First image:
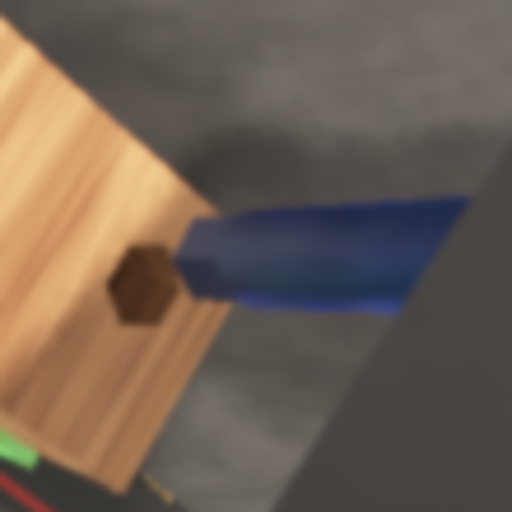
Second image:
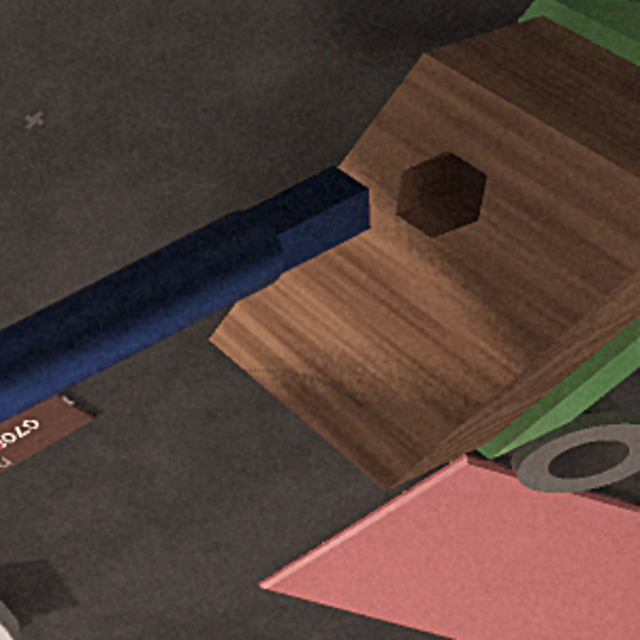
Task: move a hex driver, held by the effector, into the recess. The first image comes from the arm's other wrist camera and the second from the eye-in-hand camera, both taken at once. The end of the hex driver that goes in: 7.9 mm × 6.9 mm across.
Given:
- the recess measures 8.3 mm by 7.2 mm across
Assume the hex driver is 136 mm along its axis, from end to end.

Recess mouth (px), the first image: (144, 285)
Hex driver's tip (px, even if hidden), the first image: (212, 259)
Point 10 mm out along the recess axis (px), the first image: (209, 307)
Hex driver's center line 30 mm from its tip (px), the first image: (380, 257)
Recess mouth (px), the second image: (439, 195)
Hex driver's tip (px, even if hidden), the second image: (340, 202)
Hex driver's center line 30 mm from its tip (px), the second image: (64, 344)
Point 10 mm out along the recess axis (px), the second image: (366, 222)
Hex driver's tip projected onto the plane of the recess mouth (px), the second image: (399, 181)
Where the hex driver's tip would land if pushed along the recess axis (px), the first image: (158, 243)
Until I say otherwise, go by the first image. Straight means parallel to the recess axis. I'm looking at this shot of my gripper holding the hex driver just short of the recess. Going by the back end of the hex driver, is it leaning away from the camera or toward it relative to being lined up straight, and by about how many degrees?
Toward the camera, 14°
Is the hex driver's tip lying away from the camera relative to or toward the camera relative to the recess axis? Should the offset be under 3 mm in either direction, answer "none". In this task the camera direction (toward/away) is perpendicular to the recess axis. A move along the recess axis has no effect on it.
none
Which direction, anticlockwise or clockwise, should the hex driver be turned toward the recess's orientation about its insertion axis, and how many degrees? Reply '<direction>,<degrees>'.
clockwise,2
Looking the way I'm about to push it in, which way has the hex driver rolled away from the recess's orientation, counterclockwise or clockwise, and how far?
Counterclockwise, 2°.
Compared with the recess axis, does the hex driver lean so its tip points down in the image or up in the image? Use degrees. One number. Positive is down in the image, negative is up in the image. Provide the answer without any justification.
7
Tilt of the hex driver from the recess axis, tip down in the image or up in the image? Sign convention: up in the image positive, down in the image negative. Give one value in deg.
-7
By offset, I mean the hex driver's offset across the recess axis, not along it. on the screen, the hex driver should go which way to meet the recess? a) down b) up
a
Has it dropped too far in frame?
No
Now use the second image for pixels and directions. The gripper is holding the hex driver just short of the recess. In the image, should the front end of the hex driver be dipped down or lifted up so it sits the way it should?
down
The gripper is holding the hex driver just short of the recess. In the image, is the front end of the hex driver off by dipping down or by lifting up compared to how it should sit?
up
